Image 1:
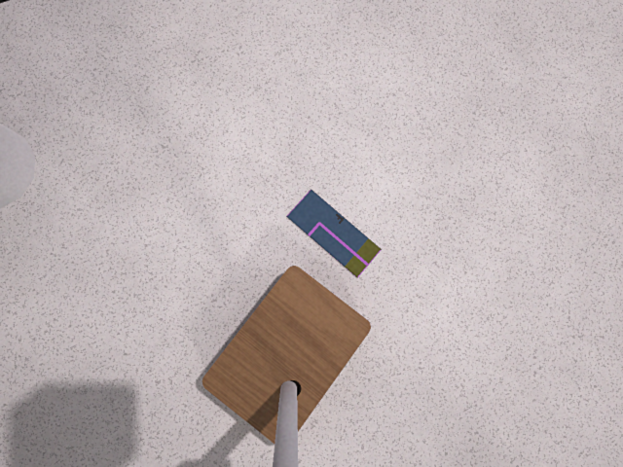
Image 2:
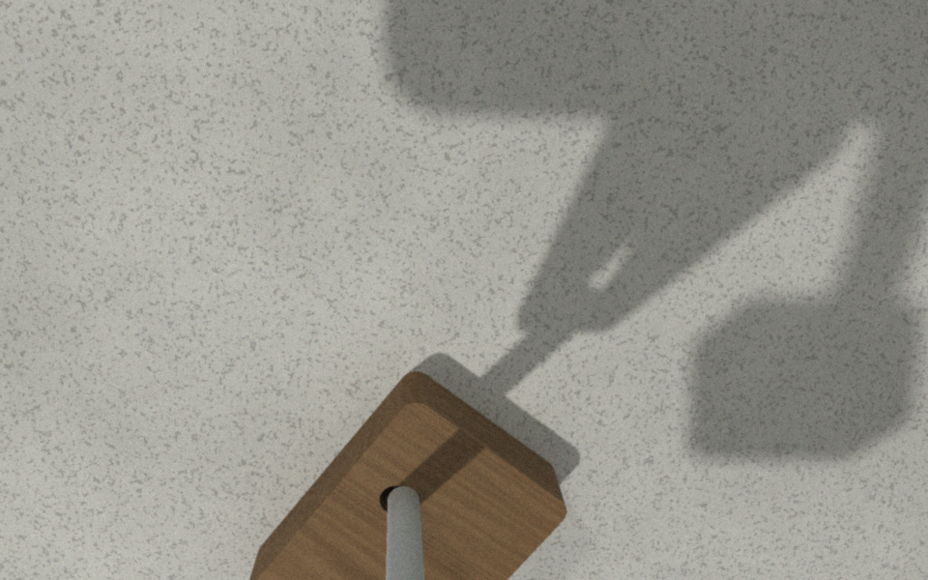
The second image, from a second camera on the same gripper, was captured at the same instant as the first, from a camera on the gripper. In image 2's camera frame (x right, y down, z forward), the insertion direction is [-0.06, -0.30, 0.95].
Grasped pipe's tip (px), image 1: (288, 389)
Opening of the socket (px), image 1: (292, 388)
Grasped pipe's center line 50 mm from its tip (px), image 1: (287, 426)
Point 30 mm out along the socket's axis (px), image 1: (294, 402)
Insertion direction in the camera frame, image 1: [-0.06, 0.16, 0.99]
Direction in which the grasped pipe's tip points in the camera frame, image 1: [-0.04, 0.05, 1.00]
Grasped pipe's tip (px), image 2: (403, 501)
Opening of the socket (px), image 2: (395, 499)
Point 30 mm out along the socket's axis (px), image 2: (392, 567)
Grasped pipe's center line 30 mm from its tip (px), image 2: (404, 557)
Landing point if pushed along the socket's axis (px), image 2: (403, 499)
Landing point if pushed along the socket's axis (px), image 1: (288, 388)

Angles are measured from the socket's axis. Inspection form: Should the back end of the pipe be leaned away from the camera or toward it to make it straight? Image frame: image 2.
The back end should be leaned 6° away from the camera.

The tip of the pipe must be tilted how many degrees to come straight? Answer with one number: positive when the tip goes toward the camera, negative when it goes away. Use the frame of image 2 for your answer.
+6°

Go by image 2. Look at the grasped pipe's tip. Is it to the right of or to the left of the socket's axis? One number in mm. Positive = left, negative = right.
-2

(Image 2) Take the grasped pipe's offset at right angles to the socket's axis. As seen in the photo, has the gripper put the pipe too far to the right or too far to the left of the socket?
It has put it too far to the right.

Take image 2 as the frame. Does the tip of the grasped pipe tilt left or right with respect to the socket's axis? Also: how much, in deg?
Left, 1°

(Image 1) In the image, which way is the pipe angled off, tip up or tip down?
Tip up

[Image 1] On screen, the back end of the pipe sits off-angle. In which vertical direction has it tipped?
Down
